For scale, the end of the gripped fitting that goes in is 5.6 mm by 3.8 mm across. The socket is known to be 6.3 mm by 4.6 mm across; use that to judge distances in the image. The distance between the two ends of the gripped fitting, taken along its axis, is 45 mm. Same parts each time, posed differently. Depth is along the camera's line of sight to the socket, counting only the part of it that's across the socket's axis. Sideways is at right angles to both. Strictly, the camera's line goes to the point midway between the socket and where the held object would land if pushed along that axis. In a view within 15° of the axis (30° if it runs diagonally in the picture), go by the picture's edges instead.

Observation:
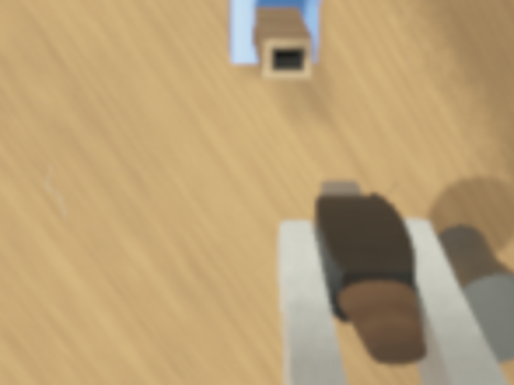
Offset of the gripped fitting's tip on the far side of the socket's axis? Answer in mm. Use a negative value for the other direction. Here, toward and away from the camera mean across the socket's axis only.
0.0

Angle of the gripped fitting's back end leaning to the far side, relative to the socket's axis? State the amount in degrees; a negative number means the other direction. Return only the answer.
0

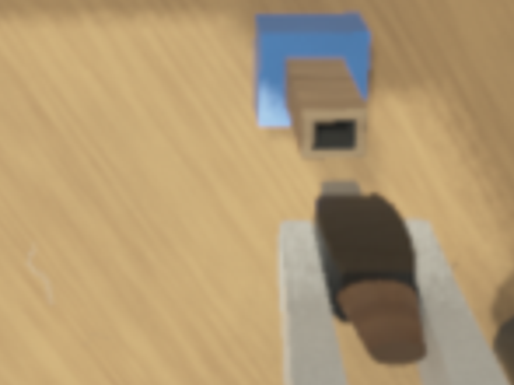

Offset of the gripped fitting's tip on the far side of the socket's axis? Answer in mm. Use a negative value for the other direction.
3.6

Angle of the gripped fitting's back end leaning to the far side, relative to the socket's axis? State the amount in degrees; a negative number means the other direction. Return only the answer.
-1

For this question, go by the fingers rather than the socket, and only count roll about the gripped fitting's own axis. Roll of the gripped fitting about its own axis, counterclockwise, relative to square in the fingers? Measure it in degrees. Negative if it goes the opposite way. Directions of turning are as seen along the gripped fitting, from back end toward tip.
0

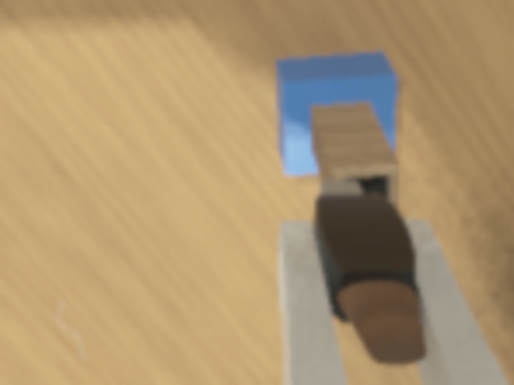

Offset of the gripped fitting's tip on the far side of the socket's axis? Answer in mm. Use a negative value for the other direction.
-3.2

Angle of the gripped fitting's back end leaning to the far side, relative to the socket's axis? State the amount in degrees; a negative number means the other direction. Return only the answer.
-3

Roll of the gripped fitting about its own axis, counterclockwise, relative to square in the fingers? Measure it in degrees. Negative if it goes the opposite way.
0

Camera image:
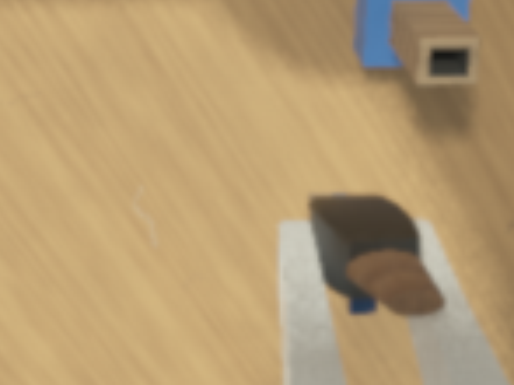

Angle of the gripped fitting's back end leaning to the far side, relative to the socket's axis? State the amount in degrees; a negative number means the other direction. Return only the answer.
-7

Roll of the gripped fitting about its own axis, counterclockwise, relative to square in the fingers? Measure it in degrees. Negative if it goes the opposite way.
1

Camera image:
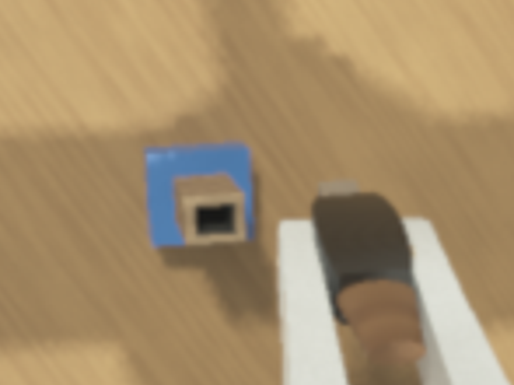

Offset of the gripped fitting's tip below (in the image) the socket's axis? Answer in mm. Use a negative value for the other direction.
-7.2

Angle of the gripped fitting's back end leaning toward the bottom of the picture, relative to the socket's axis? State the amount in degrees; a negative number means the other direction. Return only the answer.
16

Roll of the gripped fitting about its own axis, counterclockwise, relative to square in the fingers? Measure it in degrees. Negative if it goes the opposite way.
4

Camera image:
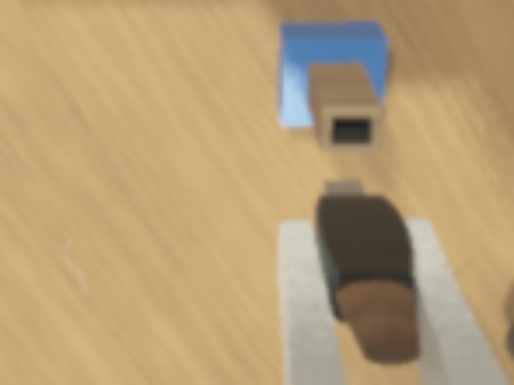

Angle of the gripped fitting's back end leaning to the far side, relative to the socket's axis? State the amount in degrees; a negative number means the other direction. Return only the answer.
0

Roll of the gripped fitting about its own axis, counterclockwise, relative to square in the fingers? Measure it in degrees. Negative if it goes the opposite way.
0
